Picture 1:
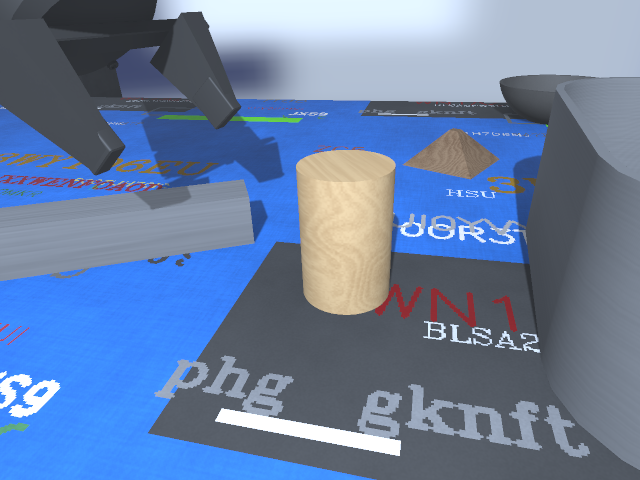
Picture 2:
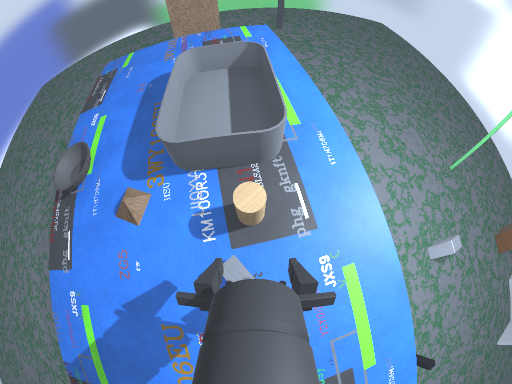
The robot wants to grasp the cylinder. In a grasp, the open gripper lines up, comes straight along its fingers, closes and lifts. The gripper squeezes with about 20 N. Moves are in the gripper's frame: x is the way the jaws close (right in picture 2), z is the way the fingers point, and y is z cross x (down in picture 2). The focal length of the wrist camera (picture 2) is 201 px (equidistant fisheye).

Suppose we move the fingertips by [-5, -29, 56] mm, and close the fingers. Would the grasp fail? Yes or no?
No

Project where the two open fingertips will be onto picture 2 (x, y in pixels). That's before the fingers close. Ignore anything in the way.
[224, 212] and [278, 212]

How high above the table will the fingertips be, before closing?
33 mm
